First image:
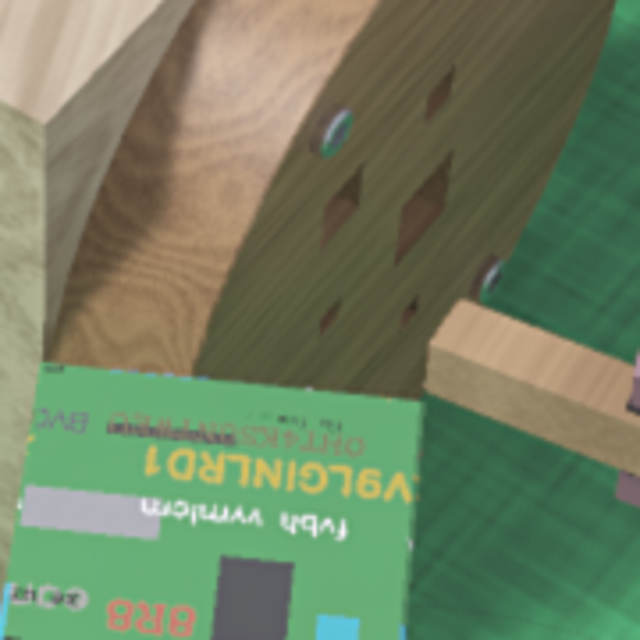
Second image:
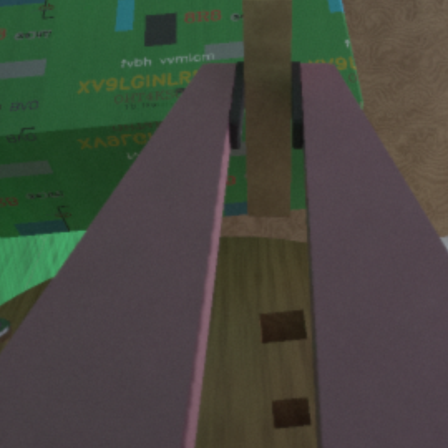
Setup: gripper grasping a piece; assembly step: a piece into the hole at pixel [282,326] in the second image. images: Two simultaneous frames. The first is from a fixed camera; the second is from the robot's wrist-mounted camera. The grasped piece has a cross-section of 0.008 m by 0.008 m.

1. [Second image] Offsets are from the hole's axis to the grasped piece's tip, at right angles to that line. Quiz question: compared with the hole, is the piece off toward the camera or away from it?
Away from it
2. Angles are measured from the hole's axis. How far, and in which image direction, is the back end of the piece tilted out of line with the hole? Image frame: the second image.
4° to the right
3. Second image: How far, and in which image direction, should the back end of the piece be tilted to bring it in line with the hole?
4° to the left
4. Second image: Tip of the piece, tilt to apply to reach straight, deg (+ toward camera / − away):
6°
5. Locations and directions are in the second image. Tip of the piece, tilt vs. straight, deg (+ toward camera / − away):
-6°
